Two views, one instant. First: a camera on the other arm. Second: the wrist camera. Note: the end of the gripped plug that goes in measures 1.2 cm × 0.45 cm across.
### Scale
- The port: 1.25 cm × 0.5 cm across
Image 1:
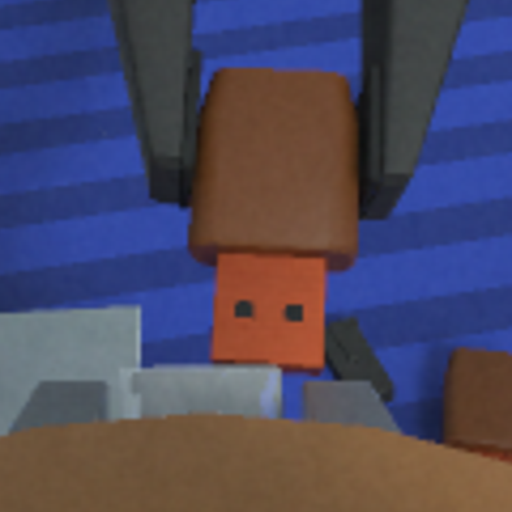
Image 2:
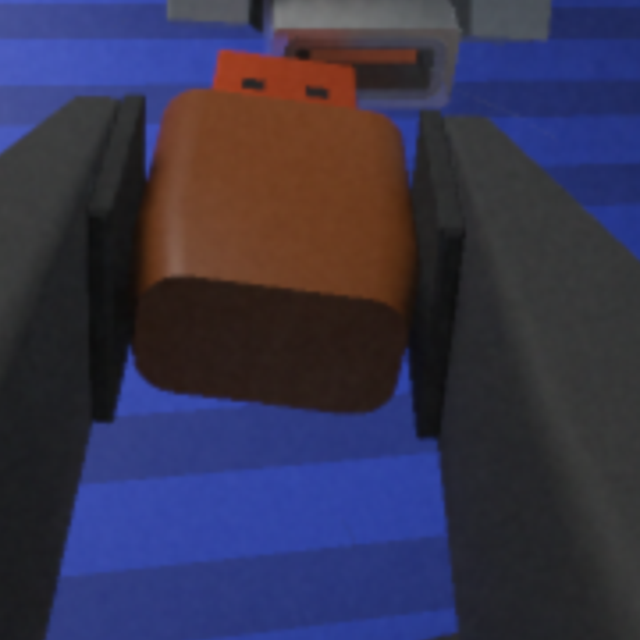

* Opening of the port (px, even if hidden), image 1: (198, 382)
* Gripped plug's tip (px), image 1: (266, 369)
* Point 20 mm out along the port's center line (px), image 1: (193, 214)
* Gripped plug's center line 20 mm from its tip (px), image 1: (274, 190)
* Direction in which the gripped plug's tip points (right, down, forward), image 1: [-0.07, 0.88, -0.47]
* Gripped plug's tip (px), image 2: (283, 79)
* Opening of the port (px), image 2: (363, 69)
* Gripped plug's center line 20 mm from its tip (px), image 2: (276, 214)
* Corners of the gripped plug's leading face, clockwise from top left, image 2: (219, 47), (355, 65), (346, 110), (213, 92)
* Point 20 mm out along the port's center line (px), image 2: (396, 240)
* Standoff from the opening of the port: 1 mm
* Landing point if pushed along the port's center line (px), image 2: (282, 69)
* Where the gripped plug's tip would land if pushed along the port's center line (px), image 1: (267, 381)
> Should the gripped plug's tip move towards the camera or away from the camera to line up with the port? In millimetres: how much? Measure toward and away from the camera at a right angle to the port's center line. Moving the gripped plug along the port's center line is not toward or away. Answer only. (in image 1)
1 mm towards
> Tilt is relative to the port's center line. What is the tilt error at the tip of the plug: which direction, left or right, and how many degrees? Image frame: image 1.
Left, 6°
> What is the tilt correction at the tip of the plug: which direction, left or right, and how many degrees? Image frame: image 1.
Right, 6°
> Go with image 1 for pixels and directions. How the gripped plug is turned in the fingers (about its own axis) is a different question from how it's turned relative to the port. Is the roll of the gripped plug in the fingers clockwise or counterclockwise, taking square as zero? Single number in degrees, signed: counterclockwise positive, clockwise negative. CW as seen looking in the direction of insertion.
-5
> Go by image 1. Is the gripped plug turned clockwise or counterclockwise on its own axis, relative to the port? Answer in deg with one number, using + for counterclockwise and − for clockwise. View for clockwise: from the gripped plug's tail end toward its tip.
-5
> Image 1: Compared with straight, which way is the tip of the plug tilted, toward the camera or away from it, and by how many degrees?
Away from the camera, 11°
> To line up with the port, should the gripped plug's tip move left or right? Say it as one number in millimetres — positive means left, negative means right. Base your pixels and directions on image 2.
-7
